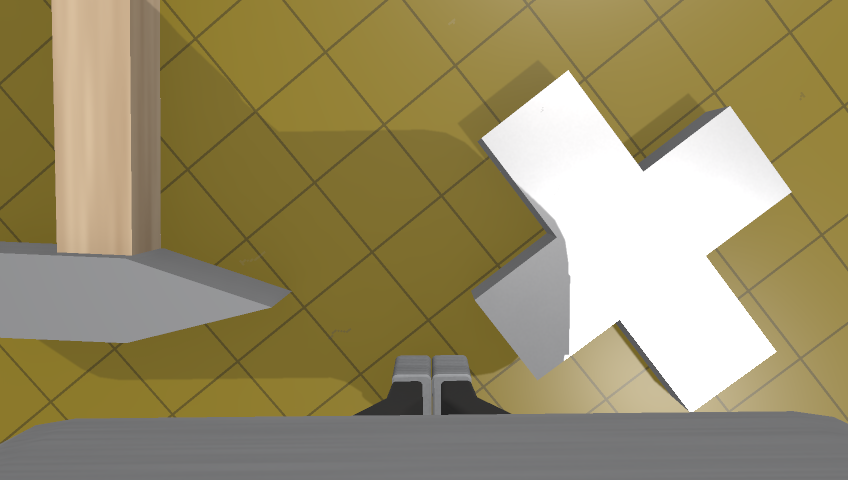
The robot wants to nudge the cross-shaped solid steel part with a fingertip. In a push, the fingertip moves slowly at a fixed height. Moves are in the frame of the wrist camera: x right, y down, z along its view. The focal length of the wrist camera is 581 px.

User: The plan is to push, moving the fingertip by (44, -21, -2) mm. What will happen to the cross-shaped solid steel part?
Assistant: It slides, and turns counterclockwise by about 15° (seen from above).

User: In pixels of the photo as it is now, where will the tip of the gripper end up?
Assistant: (598, 320)

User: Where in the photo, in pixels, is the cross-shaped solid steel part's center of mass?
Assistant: (623, 243)
